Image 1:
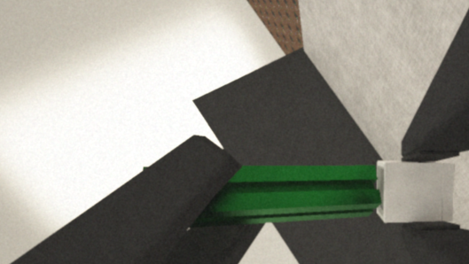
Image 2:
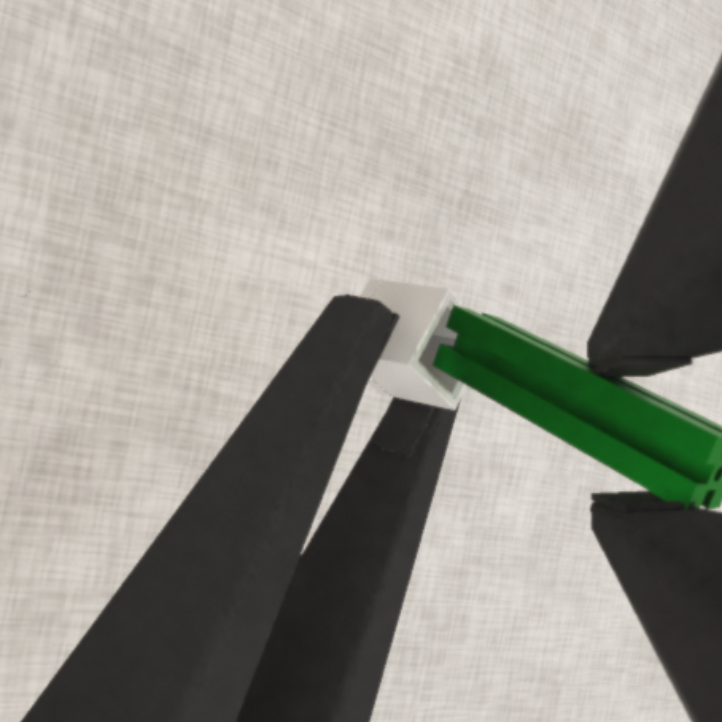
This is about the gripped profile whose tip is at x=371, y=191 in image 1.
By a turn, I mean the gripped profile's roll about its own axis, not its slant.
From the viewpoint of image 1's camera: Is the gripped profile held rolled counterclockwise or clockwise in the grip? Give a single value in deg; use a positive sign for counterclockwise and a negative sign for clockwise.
-3
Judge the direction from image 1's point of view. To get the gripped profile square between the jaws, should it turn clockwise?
no
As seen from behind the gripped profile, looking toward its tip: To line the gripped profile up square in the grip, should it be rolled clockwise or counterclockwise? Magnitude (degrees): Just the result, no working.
counterclockwise, 3°
